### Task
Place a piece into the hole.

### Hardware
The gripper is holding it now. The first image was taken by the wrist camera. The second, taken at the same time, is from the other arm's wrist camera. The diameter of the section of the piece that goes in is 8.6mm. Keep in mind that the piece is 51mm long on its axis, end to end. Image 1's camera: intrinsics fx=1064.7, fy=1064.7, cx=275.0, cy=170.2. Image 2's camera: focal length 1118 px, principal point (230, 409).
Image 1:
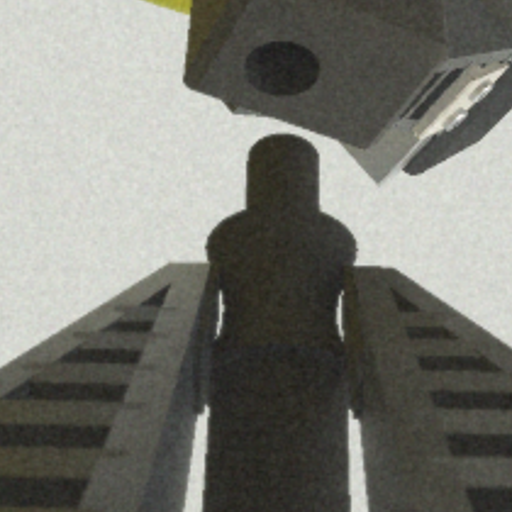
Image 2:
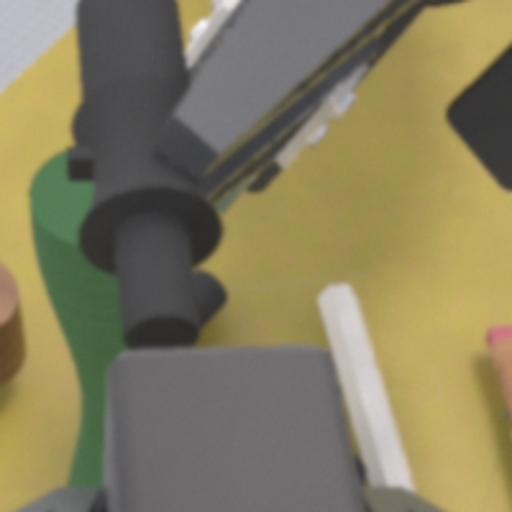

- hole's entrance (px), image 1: (281, 69)
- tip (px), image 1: (283, 156)
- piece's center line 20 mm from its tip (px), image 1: (280, 297)
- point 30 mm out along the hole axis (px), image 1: (277, 268)
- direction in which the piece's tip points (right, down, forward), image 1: [0.02, -0.76, 0.65]
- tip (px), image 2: (162, 337)
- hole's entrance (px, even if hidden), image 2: (199, 434)
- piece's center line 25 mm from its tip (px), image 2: (143, 164)
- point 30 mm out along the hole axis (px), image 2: (172, 214)
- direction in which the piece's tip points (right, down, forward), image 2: [0.12, 0.86, -0.50]
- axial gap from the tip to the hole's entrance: 11.1 mm
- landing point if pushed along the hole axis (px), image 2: (171, 426)
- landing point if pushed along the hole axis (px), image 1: (284, 90)
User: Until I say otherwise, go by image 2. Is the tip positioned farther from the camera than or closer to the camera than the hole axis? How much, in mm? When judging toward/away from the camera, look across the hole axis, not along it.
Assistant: 2.3 mm closer
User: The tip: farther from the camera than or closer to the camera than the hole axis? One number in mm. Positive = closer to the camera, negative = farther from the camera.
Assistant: 2.3
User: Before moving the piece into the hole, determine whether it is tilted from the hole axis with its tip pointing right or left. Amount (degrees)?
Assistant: 0 degrees
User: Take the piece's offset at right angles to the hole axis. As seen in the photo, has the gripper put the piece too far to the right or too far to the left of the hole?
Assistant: It has put it too far to the left.
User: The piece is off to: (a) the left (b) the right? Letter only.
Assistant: a
